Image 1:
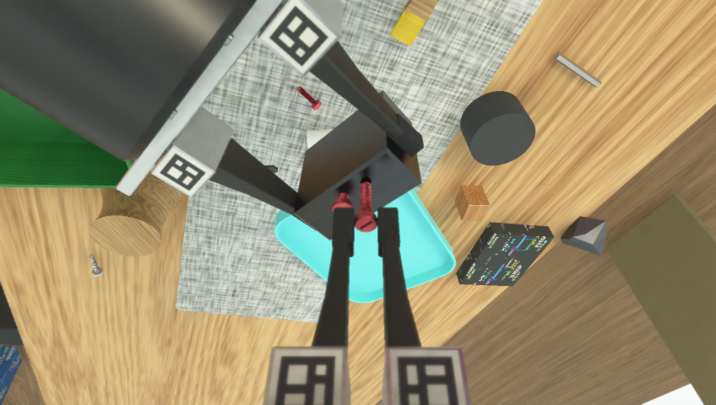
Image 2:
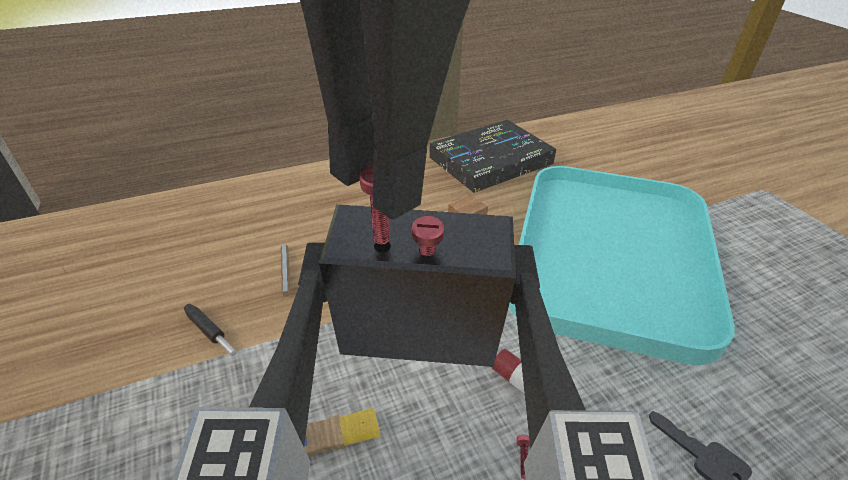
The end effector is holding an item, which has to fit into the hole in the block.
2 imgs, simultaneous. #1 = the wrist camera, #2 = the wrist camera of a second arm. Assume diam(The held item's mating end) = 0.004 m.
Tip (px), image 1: (365, 186)
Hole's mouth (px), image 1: (365, 181)
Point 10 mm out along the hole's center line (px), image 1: (365, 199)
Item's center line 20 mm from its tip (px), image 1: (365, 224)
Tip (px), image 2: (381, 238)
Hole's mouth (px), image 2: (382, 246)
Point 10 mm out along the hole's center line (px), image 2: (380, 217)
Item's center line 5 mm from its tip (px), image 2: (380, 224)
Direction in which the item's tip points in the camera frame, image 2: [-0.02, 0.66, 0.75]
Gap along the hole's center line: 3 mm
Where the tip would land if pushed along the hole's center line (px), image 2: (382, 246)
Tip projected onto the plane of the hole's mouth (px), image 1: (365, 181)
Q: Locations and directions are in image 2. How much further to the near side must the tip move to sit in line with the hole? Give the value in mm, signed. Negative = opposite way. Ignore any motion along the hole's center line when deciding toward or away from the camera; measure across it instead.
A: 0
